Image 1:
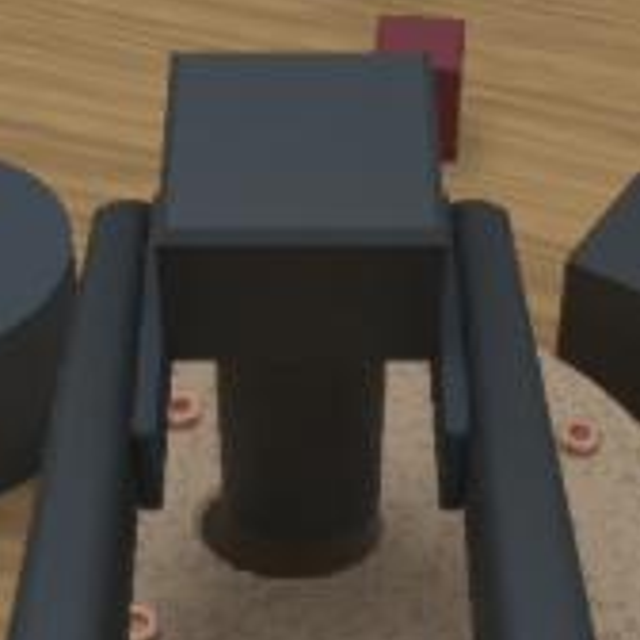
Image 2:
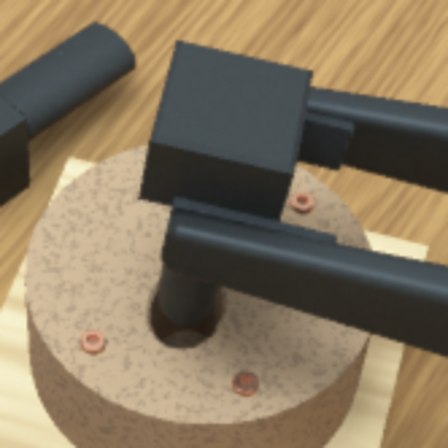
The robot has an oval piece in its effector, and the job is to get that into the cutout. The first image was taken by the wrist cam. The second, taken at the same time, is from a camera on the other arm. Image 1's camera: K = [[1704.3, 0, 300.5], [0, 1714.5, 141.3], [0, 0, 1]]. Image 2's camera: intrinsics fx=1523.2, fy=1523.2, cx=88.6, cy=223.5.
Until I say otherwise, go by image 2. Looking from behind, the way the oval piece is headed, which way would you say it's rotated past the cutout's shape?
Counterclockwise.
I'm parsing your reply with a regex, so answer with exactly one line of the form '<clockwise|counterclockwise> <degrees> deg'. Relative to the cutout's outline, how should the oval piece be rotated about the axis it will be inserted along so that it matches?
clockwise 6 deg
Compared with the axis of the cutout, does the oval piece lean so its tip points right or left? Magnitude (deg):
Left, 6°
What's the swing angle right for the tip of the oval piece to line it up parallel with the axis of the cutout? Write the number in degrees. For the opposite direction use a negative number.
6
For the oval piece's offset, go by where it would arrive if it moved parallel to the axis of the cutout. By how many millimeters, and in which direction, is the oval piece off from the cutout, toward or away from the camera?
1.5 mm away from the camera
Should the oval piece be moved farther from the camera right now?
No
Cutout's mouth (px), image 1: [288, 522]
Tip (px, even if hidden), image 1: [300, 501]
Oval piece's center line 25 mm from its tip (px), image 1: [300, 356]
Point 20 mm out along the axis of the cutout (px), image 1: [285, 396]
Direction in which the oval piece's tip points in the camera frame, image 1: [0.00, 0.72, 0.69]
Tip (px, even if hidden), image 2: [186, 291]
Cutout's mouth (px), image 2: [186, 306]
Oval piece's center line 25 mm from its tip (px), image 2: [206, 212]
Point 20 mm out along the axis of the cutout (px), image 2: [191, 244]
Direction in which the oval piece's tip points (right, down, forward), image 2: [-0.09, 0.61, 0.79]
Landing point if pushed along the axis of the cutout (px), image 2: [186, 300]
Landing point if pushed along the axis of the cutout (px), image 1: [301, 519]
